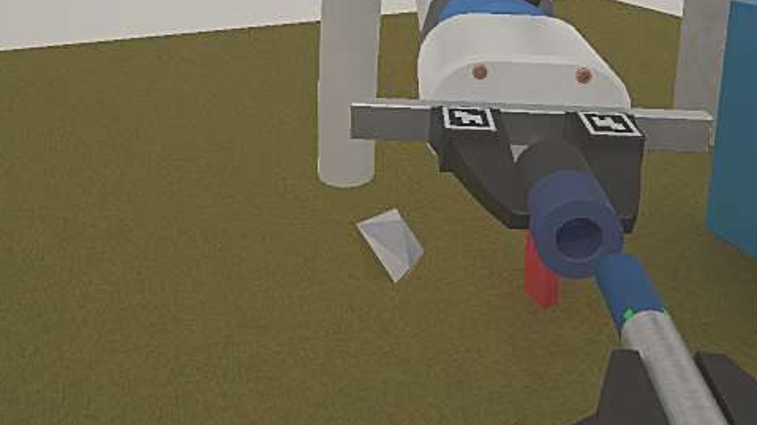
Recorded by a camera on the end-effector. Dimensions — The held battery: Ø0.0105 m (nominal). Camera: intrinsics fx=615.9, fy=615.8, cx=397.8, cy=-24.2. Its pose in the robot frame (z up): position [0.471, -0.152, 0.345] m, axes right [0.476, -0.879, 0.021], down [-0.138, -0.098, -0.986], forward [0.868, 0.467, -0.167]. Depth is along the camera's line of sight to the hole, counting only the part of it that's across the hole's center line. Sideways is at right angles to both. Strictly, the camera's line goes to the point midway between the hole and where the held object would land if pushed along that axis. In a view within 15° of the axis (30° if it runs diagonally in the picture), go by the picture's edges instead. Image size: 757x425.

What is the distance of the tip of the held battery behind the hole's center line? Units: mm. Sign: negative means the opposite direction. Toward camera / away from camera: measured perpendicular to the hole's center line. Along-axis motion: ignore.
+3.0
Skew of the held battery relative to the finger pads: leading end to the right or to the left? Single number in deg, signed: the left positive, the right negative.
-1
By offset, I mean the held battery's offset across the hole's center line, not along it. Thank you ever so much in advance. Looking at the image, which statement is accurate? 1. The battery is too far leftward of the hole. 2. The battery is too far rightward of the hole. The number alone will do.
2
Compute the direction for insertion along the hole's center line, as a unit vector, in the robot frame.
[0.88, 0.47, 0.05]
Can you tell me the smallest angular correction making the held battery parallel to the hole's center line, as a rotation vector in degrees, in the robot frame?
[0, 0, 1]
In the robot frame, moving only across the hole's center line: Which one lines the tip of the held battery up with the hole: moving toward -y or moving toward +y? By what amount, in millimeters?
+y, 5.1 mm
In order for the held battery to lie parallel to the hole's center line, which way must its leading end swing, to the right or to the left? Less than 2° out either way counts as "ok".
ok
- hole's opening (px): [579, 240]
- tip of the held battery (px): [618, 272]
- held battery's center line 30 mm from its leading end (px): [677, 393]
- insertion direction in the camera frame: [0.01, -0.22, 0.98]
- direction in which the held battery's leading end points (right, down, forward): [0.02, -0.22, 0.97]
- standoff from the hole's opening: 10.1 mm
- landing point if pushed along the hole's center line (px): [604, 242]
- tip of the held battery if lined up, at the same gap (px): [592, 270]
